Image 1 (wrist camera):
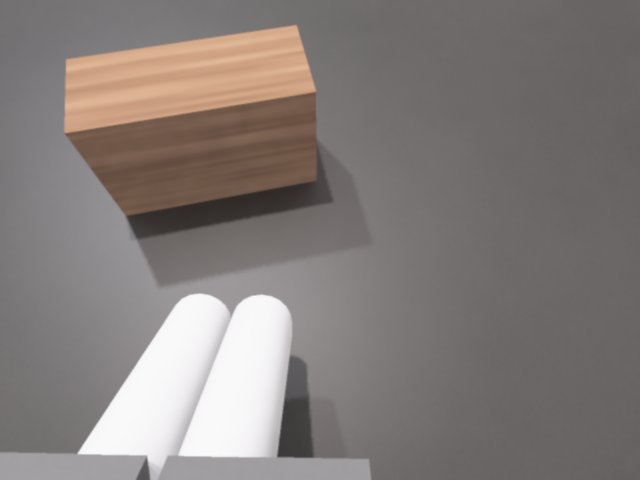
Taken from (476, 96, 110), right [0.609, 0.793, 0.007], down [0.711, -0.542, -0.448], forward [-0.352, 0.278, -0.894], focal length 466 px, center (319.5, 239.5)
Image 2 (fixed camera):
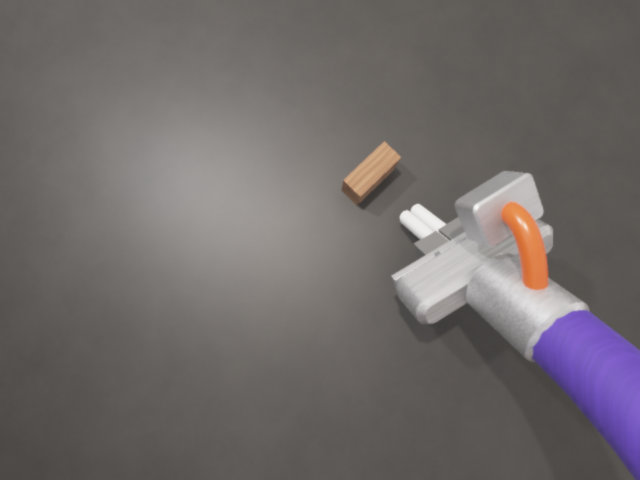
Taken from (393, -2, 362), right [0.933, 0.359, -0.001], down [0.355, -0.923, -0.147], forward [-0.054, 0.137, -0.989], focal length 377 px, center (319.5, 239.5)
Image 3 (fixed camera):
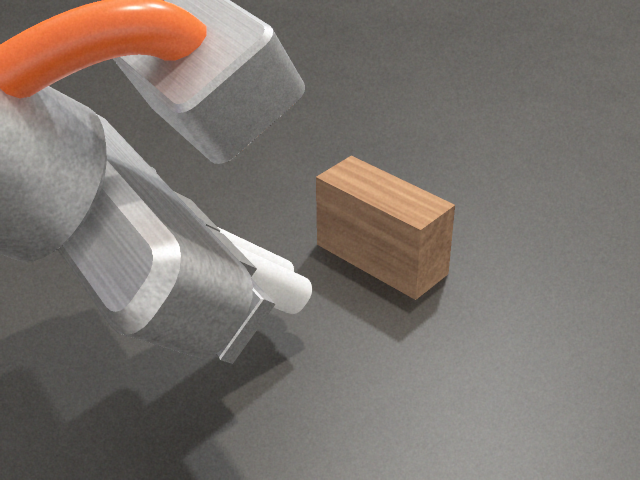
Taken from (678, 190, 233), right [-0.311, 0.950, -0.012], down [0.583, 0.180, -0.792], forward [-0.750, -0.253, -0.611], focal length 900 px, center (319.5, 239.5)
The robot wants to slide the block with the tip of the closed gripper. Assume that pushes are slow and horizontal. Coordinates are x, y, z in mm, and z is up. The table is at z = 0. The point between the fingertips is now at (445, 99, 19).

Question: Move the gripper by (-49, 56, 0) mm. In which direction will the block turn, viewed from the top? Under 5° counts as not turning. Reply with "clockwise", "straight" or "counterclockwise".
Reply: counterclockwise

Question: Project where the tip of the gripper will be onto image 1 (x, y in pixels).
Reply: (309, 61)

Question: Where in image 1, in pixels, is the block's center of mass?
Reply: (205, 126)

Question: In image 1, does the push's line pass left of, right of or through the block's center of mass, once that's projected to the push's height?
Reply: Right of it

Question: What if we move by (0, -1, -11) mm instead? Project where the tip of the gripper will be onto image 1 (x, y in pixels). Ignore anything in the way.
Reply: (238, 342)
